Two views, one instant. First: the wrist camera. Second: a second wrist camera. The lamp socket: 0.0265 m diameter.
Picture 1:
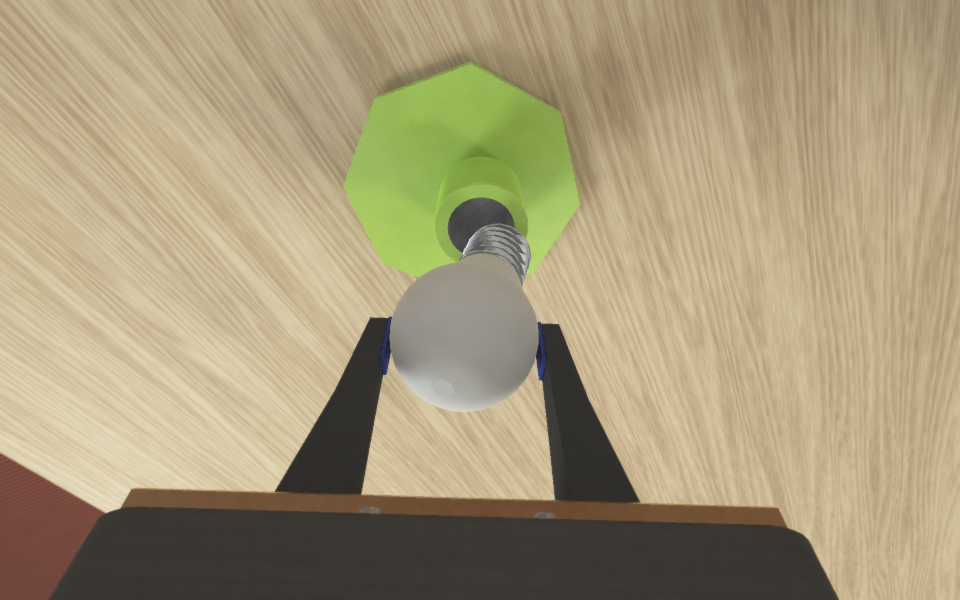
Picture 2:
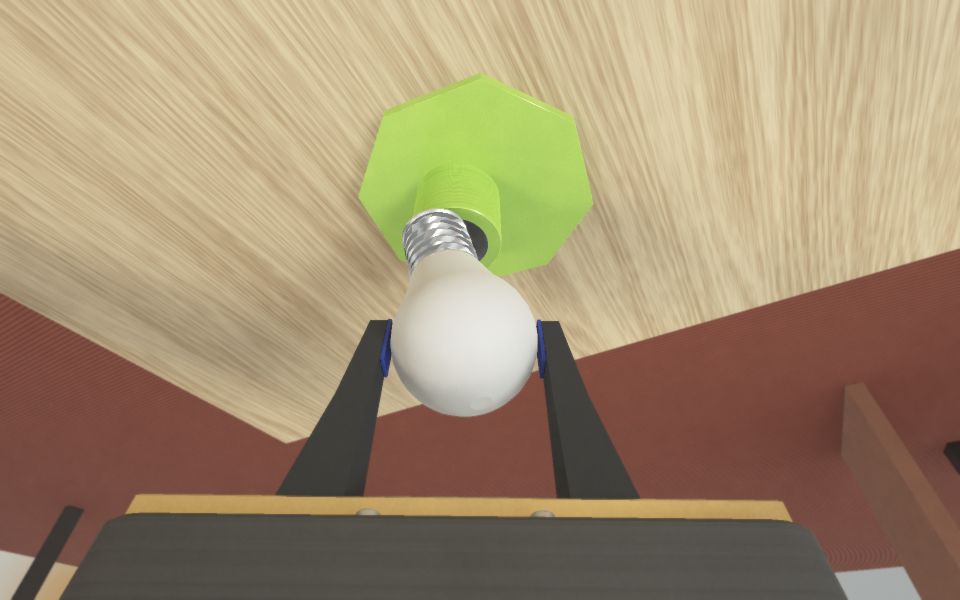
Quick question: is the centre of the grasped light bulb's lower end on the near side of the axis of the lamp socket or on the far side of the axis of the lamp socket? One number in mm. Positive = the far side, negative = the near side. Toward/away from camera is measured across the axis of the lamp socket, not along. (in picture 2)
-7

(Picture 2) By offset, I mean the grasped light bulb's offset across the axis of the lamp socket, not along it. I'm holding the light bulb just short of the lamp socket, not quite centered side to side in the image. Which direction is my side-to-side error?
Leftward.

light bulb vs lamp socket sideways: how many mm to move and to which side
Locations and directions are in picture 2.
9 mm, right

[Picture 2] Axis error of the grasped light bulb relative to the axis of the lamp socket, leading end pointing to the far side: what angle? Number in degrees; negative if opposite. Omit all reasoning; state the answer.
2

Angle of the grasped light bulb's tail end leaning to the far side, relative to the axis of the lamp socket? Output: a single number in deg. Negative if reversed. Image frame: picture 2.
-2

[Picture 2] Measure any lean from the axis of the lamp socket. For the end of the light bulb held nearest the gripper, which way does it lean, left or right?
right
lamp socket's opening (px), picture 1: (481, 229)
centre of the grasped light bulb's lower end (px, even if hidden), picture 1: (499, 251)
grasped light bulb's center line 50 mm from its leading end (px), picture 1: (468, 327)
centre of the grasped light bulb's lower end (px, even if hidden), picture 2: (434, 234)
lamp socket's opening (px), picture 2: (455, 244)
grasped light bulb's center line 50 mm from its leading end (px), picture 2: (461, 330)
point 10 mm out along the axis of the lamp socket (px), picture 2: (454, 261)
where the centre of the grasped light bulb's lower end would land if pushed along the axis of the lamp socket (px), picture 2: (434, 229)
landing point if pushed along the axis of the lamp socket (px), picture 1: (499, 247)
